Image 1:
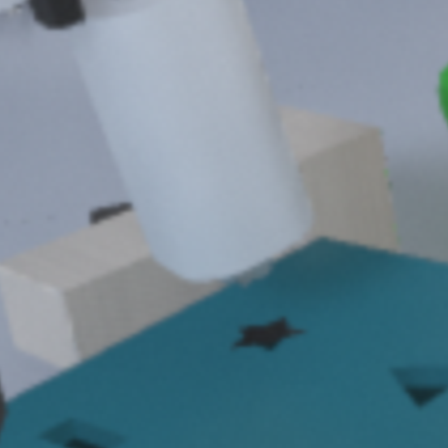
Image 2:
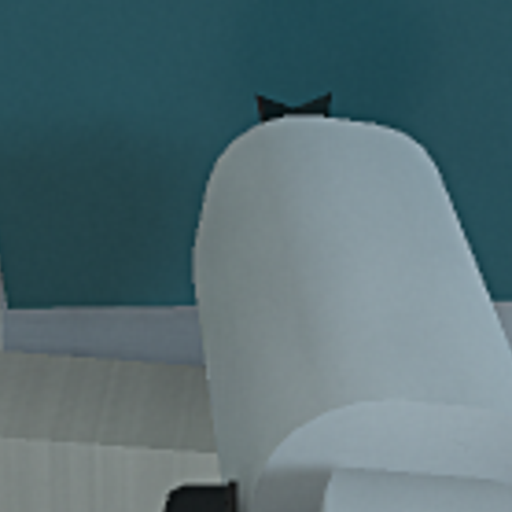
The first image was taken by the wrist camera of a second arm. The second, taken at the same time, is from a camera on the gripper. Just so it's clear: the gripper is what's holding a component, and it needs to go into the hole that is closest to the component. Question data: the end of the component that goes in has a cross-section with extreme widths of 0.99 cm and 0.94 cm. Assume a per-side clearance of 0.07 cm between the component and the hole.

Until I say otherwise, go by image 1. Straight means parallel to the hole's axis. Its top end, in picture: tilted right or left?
left

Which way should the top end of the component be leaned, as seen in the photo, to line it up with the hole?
Right
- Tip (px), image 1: (247, 274)
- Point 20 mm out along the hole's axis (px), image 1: (243, 214)

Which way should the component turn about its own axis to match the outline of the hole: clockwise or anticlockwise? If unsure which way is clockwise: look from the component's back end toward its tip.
Anticlockwise

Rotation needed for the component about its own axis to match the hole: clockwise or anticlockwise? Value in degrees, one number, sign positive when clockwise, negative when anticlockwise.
-15
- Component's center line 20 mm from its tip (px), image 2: (337, 308)

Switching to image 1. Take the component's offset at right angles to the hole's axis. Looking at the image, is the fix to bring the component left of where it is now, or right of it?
The fix is to bring it right.

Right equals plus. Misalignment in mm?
-1.2 mm
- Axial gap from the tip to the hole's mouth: 10.7 mm
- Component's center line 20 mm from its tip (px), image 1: (205, 160)

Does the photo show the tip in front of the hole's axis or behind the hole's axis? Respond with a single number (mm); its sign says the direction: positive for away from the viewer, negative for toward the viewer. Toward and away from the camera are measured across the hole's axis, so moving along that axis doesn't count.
-1.0
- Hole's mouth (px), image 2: (295, 139)
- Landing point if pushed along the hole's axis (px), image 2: (310, 138)
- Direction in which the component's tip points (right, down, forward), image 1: [0.24, 0.85, 0.46]
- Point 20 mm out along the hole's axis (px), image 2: (285, 244)
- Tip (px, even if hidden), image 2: (306, 192)
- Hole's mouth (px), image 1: (266, 334)
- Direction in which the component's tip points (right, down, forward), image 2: [-0.16, -0.57, 0.81]
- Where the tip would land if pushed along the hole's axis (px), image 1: (259, 338)

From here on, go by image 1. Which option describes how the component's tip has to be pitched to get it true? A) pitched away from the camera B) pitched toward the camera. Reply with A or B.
B

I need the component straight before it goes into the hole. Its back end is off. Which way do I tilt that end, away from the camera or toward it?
Away from the camera.
